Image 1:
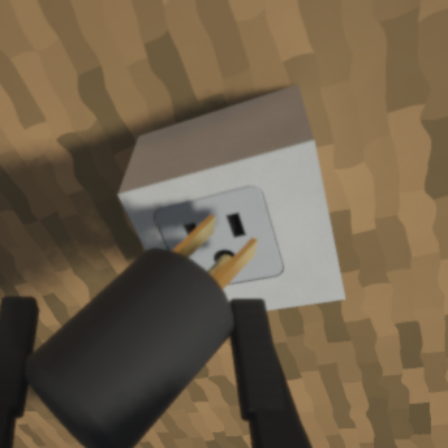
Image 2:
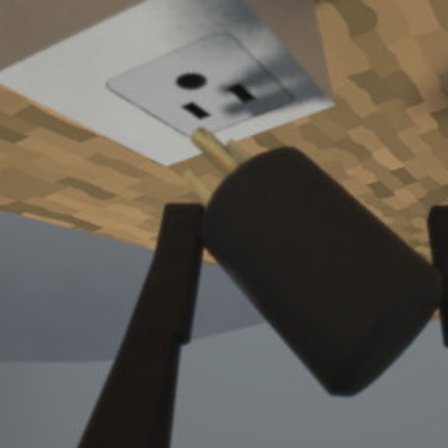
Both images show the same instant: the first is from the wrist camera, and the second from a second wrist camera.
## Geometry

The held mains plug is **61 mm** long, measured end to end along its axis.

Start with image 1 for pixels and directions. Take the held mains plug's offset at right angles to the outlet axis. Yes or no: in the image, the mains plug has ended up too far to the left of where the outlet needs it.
No
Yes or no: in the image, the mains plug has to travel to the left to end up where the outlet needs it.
Yes
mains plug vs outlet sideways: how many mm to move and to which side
3 mm, left
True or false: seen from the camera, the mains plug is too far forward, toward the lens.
True
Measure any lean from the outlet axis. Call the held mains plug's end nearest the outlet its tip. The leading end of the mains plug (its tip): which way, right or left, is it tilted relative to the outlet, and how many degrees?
Right, 34°
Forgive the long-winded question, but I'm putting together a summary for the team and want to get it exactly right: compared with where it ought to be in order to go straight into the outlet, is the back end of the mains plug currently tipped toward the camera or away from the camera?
Away
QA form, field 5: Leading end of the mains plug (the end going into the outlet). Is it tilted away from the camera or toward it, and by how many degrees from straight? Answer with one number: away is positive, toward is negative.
-9°
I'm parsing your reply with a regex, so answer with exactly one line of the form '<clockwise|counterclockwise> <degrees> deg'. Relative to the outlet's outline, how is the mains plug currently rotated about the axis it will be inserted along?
clockwise 23 deg
